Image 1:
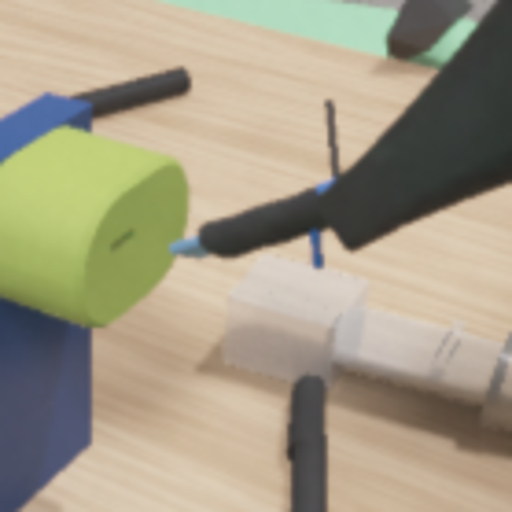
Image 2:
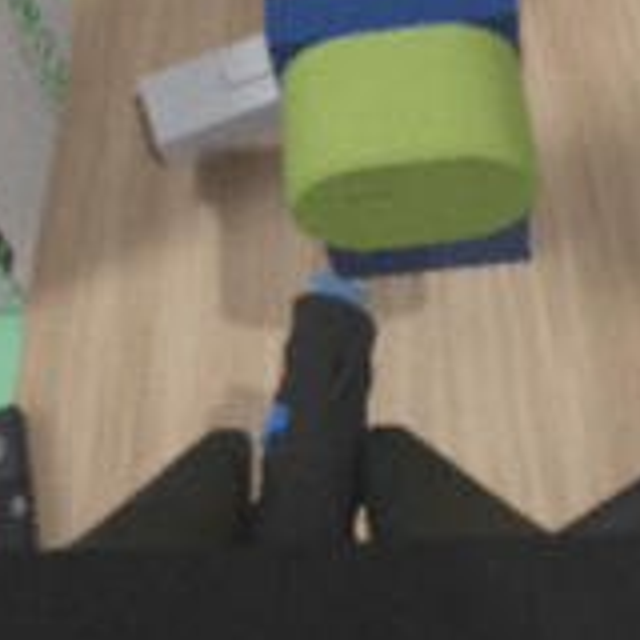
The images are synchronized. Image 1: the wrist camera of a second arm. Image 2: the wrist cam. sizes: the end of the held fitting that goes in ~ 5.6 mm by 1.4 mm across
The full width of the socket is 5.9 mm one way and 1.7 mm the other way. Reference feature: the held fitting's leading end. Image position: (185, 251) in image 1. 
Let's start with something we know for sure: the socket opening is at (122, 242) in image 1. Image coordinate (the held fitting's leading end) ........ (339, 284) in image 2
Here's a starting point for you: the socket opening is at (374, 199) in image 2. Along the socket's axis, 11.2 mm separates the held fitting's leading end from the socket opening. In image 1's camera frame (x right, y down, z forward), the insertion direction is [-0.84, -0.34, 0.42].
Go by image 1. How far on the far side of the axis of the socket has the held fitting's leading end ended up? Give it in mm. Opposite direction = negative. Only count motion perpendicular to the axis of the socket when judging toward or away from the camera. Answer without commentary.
-5
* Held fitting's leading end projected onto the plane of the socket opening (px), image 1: (105, 226)
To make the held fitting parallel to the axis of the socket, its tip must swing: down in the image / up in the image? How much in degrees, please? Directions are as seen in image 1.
Up, 25.2 degrees
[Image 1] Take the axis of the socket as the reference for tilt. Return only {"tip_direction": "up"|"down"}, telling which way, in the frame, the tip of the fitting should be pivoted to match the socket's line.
{"tip_direction": "up"}
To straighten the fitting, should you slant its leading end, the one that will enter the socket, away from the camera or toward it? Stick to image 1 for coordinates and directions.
toward
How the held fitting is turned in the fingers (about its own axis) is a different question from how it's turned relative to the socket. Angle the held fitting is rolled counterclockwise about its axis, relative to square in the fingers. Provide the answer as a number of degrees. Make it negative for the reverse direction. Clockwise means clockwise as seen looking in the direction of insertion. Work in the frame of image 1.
-24.3
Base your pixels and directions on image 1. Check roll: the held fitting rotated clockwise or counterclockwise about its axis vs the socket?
Clockwise
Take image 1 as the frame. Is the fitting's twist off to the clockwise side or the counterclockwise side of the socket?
clockwise
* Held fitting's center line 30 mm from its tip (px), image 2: (309, 493)
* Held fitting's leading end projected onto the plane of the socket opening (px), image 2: (333, 185)
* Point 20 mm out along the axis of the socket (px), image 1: (264, 287)
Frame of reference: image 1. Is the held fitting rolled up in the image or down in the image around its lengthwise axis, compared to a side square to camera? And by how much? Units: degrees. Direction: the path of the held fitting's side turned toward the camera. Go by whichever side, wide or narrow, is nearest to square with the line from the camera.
Can't tell exactly from this view: somewhere between 27.0 degrees up and 8.0 degrees down. A closer look or another angle would help.
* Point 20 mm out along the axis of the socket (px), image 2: (390, 383)
